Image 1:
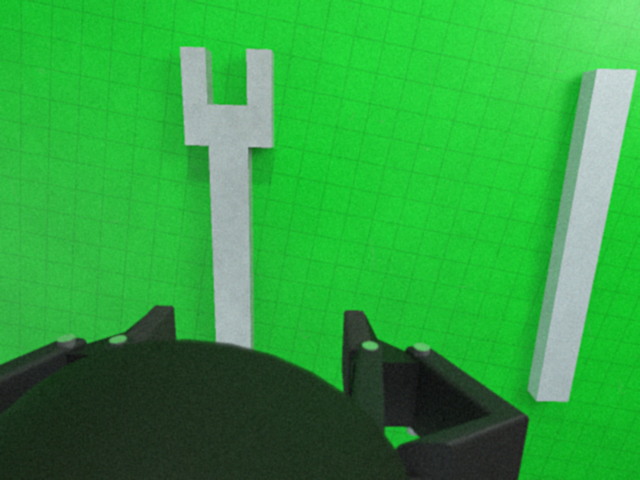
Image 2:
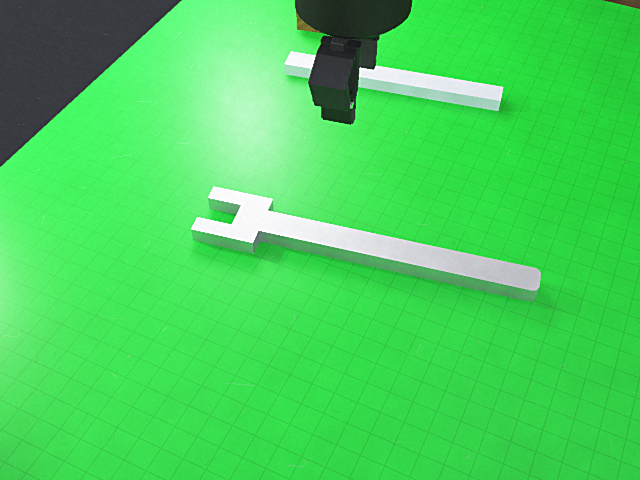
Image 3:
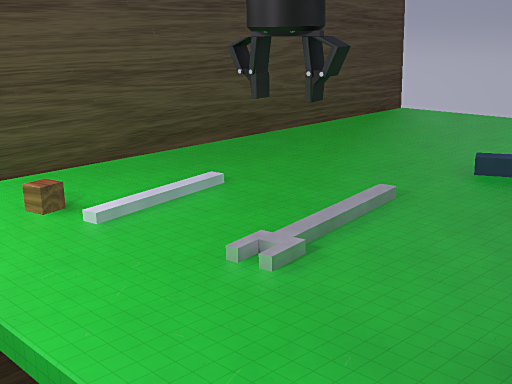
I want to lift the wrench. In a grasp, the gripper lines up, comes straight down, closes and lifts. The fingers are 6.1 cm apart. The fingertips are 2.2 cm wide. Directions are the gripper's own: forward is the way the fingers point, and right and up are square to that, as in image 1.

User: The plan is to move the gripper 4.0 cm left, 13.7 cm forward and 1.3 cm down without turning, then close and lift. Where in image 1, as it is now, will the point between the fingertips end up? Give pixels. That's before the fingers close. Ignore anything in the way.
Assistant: (232, 259)

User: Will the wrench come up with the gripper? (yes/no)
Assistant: yes

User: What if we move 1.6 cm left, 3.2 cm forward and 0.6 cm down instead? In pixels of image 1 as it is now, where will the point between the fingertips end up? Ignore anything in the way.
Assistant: (235, 314)

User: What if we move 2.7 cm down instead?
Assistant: (260, 401)

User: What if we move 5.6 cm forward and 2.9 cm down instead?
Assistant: (276, 335)

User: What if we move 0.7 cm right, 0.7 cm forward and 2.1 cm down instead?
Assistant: (280, 378)

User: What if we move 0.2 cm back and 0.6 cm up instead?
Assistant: (258, 325)

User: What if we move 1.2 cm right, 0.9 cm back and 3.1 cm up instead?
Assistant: (290, 267)

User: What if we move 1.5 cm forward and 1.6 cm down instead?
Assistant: (265, 356)
